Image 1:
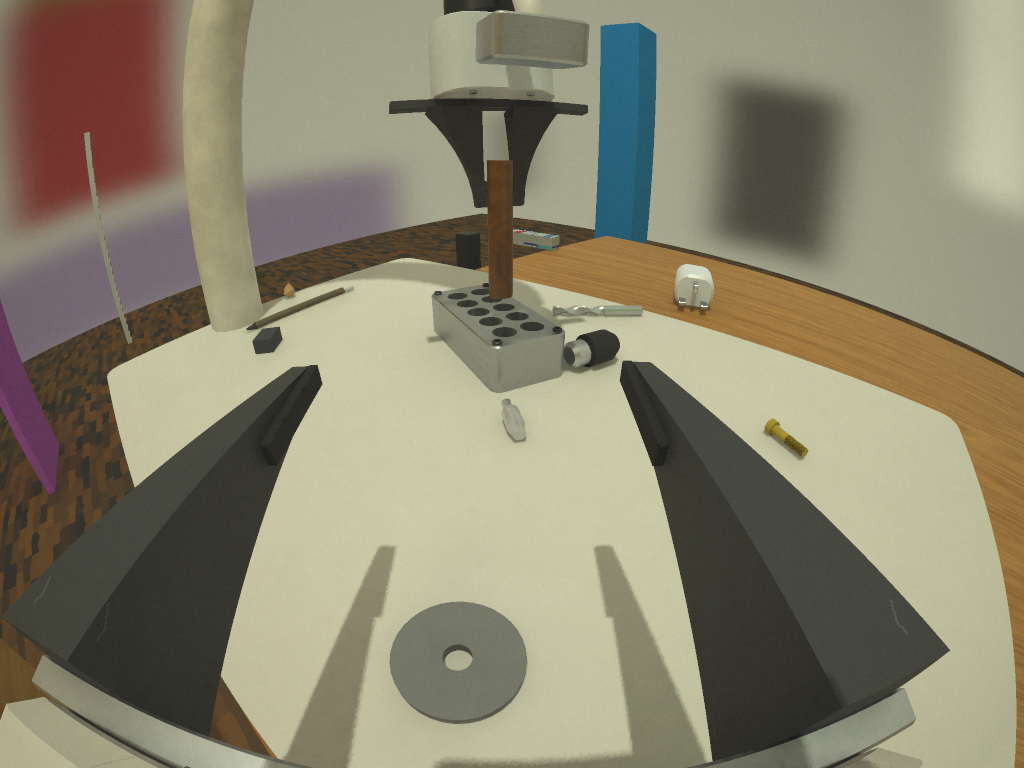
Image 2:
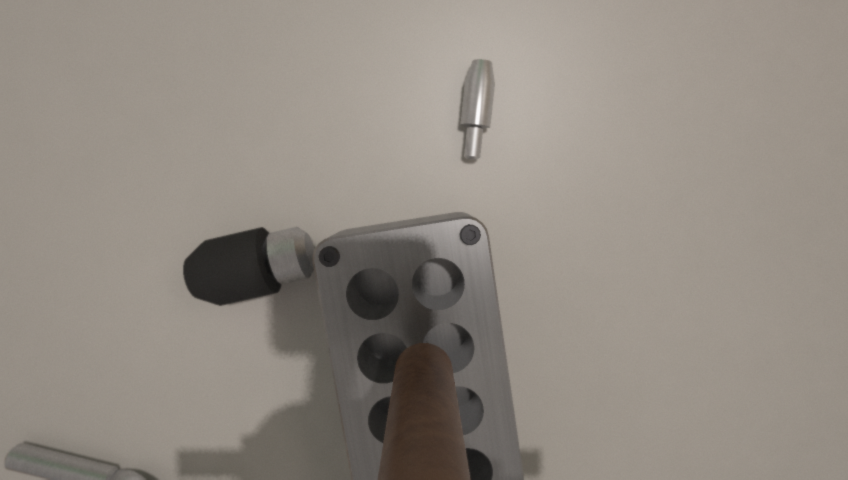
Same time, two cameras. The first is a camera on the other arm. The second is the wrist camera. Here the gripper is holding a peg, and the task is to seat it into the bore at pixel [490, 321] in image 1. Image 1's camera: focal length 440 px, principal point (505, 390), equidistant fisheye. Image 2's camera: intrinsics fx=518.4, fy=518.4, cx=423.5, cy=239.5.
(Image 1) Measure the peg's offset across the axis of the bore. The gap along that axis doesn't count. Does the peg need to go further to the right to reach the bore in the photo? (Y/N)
N
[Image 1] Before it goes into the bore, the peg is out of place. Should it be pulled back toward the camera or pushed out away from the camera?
Pulled back
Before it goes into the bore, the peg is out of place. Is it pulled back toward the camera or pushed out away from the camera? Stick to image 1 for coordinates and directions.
Pushed out
